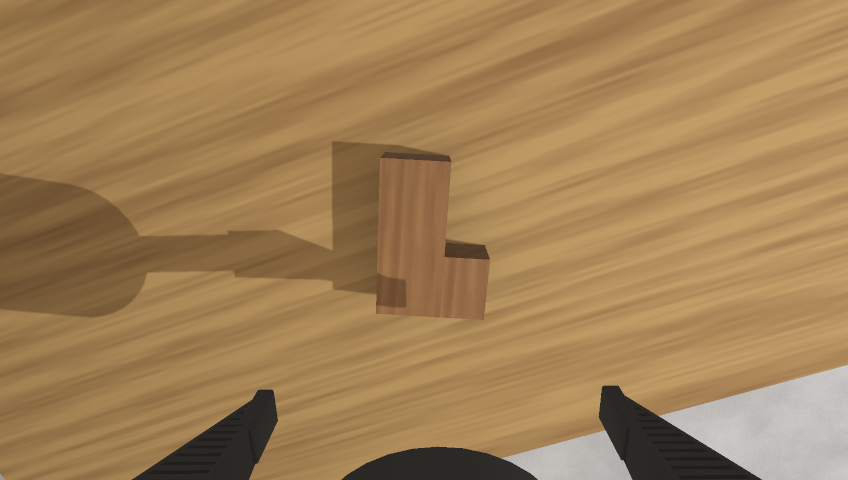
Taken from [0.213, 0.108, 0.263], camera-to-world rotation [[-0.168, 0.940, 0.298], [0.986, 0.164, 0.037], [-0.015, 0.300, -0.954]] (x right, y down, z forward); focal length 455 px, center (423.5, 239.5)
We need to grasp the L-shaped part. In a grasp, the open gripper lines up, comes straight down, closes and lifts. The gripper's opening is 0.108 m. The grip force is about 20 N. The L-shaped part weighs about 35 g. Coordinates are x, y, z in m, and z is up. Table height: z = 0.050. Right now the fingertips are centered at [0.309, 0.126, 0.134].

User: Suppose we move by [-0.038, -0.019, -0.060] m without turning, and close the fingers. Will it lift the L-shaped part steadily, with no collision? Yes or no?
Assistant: No

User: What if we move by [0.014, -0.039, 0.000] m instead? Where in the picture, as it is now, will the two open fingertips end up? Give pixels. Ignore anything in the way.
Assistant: [160, 421] and [476, 418]

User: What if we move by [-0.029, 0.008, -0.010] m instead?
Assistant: [314, 320] and [636, 315]
